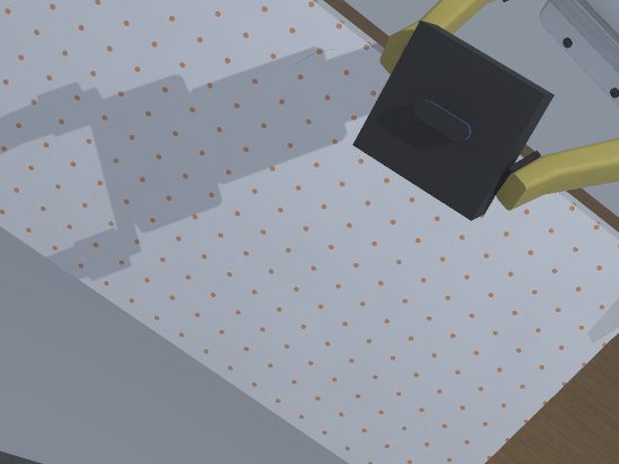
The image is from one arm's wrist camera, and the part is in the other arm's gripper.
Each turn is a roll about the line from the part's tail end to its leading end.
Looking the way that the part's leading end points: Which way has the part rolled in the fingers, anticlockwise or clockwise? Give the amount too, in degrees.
Clockwise, 16°
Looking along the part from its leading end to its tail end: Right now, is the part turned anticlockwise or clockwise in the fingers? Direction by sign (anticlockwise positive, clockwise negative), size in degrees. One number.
16
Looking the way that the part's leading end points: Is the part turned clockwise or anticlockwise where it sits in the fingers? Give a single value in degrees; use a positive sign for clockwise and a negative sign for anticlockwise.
16
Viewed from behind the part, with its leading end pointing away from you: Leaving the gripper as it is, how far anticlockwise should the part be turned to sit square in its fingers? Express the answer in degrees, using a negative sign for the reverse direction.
16
